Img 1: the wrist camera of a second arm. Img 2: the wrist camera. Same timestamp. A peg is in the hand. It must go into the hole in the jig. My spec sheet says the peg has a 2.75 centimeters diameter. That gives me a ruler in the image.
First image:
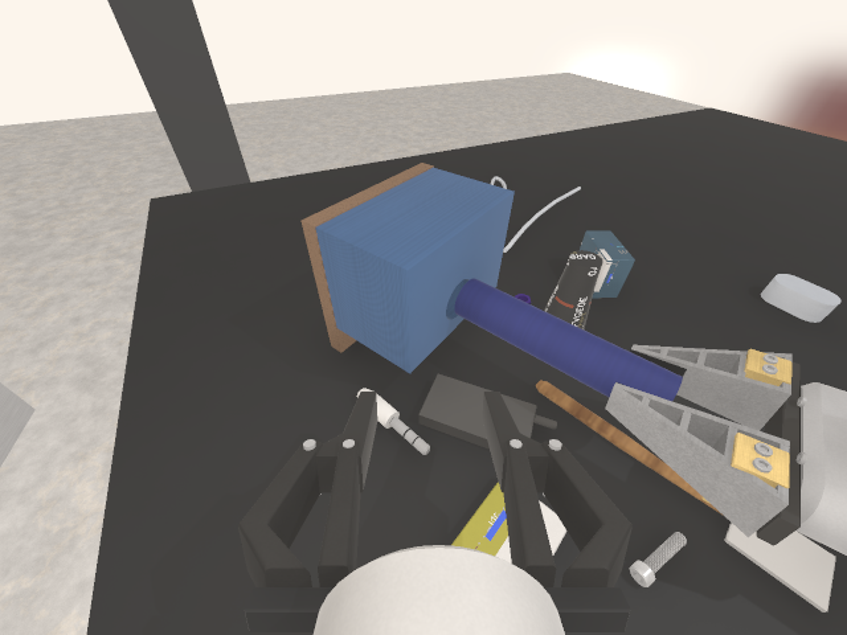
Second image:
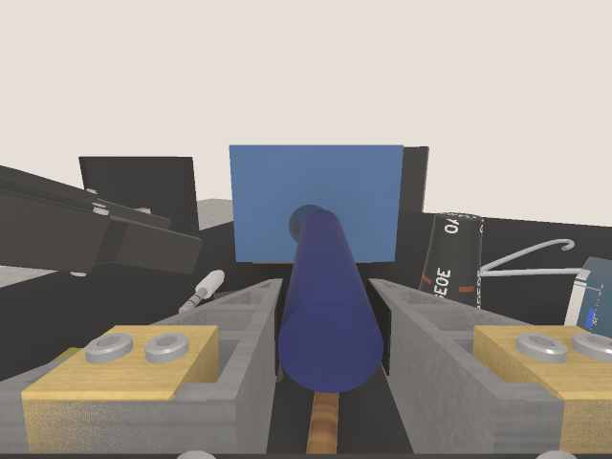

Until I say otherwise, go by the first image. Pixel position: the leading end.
(466, 296)
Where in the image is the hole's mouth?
(458, 299)
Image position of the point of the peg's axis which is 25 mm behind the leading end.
(498, 312)
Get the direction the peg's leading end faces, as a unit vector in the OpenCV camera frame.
[-0.77, -0.44, 0.46]
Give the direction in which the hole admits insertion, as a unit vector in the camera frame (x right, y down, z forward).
[-0.80, -0.42, 0.44]
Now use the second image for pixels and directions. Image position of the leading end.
(321, 229)
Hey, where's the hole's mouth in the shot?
(310, 226)
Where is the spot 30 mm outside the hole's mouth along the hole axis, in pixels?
(311, 237)
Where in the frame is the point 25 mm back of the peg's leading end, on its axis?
(322, 239)
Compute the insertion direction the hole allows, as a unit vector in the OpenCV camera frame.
[-0.01, -0.24, 0.97]
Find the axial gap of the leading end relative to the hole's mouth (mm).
1.4
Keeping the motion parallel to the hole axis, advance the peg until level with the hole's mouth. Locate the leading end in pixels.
(321, 228)
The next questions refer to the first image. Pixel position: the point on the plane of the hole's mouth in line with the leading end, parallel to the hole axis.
(464, 295)
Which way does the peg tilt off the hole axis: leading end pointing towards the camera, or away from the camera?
Away
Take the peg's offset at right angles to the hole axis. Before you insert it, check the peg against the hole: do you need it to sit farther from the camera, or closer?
Closer
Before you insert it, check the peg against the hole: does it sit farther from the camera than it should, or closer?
Farther
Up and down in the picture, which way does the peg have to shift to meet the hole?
Down
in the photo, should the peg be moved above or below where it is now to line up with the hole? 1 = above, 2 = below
2
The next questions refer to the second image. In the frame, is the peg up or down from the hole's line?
It's down from the line in the frame.
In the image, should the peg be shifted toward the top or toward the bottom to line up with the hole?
Toward the top
